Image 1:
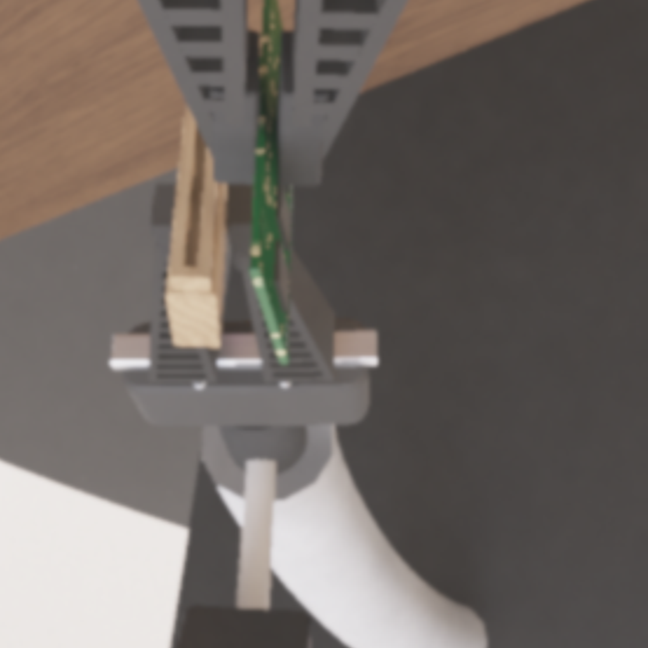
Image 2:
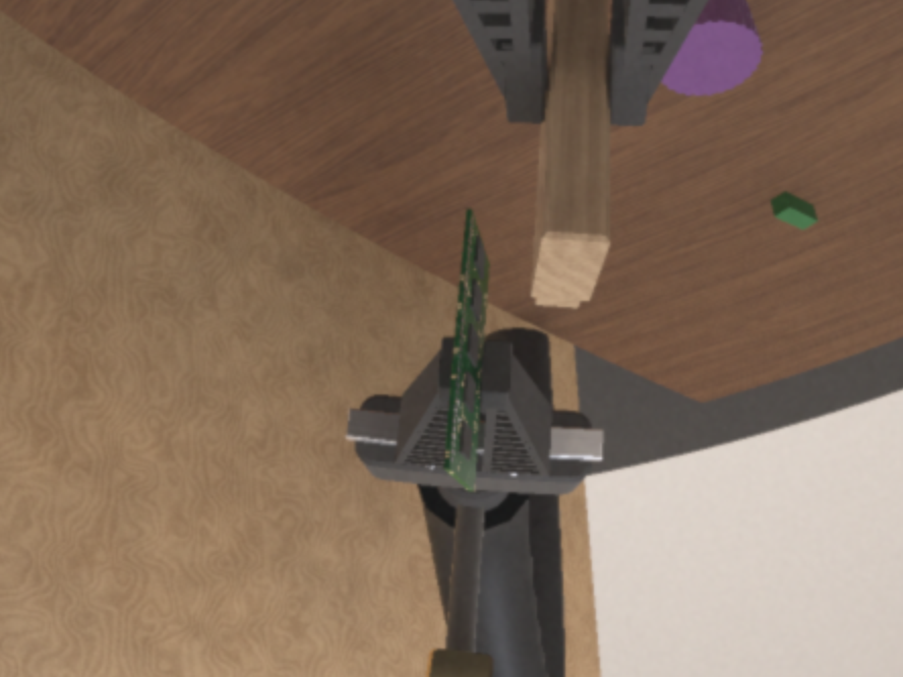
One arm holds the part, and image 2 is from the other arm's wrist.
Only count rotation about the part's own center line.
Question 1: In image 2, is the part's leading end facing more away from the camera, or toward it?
toward
